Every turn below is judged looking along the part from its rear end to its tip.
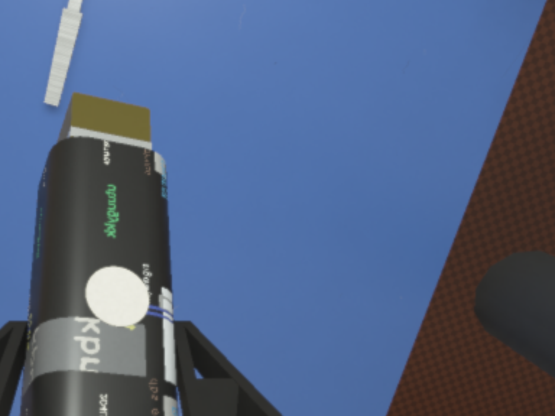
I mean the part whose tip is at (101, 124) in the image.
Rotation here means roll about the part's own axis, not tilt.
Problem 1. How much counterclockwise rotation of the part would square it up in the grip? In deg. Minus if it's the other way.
17

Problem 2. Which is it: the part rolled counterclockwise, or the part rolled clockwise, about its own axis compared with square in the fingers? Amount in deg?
17° clockwise
